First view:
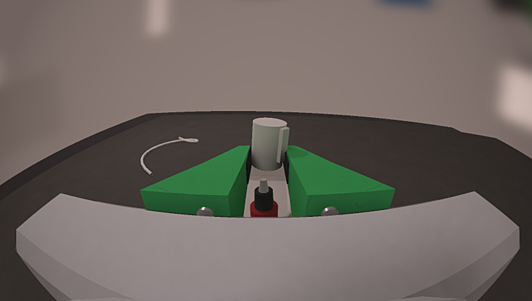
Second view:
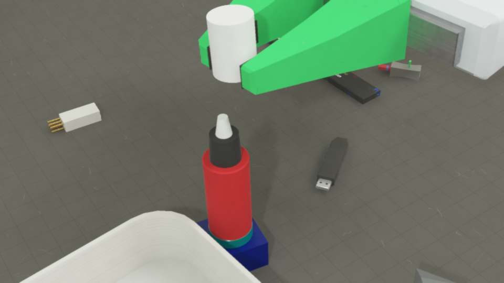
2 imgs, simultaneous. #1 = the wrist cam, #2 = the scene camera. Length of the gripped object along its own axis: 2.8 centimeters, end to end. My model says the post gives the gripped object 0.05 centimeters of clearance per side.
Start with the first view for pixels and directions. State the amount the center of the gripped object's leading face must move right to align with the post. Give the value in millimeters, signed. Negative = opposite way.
-2.3
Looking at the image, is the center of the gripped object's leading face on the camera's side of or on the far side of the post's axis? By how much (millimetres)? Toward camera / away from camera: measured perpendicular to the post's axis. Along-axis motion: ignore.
11.4 mm to the camera's side
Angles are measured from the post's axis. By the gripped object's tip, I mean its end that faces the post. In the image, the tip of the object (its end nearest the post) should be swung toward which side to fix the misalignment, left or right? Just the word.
right
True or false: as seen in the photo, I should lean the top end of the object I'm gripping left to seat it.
True
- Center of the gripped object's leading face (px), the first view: [266, 163]
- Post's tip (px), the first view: [263, 179]
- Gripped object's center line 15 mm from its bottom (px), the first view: [268, 142]
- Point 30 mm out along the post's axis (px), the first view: [262, 141]
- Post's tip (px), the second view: [222, 116]
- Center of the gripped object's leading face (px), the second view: [235, 71]
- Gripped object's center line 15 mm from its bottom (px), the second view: [232, 42]
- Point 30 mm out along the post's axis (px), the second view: [218, 62]
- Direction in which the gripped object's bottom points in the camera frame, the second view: [0.07, 0.81, 0.58]
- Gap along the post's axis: 18.4 mm
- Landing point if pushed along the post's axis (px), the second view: [237, 104]
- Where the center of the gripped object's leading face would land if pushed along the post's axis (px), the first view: [266, 187]
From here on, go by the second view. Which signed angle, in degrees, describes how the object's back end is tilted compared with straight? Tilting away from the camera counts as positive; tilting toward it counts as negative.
+4°
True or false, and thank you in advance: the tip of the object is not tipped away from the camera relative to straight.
True
